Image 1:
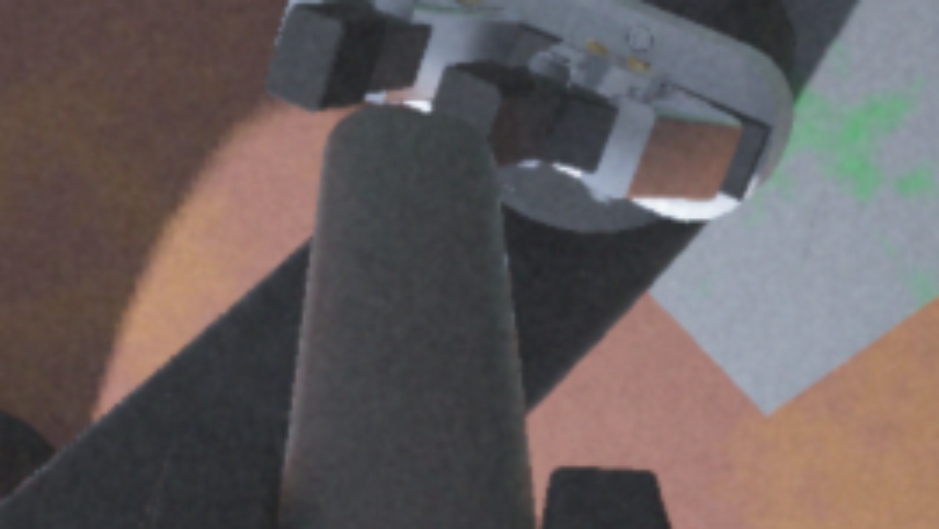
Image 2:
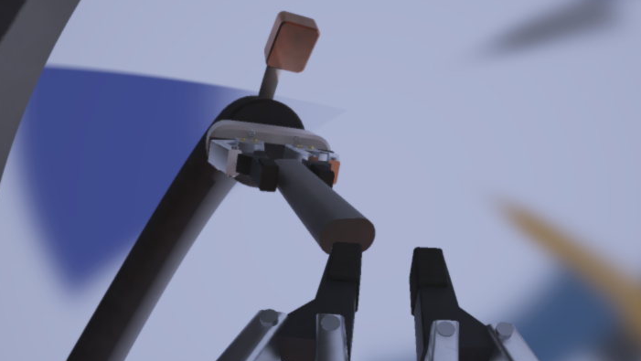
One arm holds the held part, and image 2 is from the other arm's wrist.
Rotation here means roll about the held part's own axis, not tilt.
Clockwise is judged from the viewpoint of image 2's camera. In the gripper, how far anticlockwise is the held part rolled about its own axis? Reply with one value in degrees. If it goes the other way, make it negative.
5.2

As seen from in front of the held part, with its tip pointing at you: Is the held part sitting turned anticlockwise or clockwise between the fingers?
Anticlockwise
